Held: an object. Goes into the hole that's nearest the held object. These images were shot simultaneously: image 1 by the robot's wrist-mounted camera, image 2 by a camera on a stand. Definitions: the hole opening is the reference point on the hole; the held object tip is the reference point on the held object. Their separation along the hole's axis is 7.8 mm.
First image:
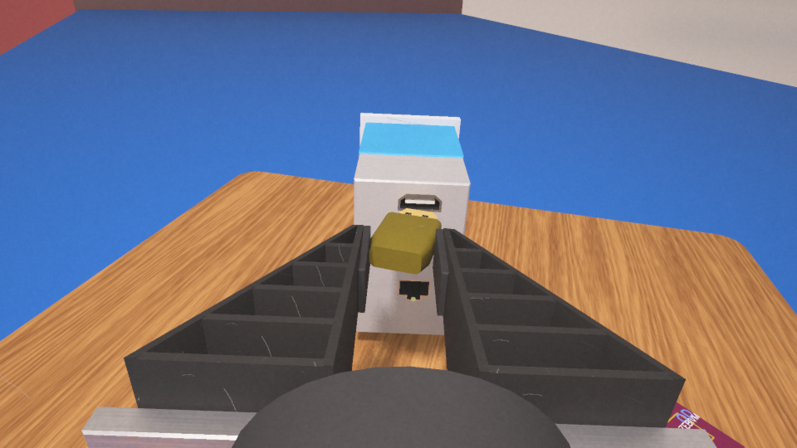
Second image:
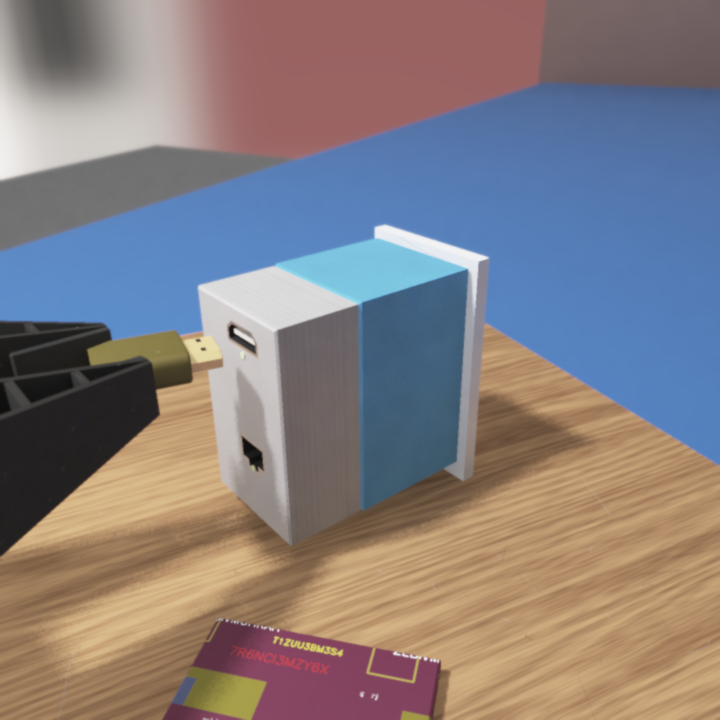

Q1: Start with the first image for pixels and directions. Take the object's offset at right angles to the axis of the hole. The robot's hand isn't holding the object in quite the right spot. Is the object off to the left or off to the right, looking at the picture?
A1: It's off to the left.
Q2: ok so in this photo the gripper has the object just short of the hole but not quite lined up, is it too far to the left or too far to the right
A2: too far to the left
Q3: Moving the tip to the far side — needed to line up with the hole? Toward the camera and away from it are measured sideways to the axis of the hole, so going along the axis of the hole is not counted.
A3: No
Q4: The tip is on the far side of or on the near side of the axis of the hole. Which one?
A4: Far side
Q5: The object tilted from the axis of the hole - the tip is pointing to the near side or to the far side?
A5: Far side
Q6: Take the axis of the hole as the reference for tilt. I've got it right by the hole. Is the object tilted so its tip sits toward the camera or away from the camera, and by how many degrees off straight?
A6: Tip away from the camera, 2°
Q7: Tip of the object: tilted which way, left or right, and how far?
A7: 14° to the right
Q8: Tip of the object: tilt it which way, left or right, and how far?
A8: 14° to the left
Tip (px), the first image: (419, 215)
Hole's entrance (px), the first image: (420, 202)
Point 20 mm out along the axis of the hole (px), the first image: (421, 228)
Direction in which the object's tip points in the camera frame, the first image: [0.26, -0.43, 0.86]
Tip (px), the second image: (216, 349)
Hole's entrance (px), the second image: (241, 337)
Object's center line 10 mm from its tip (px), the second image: (180, 356)
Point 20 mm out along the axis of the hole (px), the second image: (176, 358)
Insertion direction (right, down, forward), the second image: [0.78, -0.29, 0.56]
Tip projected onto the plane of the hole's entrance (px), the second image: (241, 341)
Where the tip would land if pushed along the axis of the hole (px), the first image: (418, 206)
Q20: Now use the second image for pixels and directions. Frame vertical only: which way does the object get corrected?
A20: Toward the top
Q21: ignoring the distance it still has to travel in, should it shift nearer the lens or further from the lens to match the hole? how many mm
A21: nearer the lens, 1.0 mm
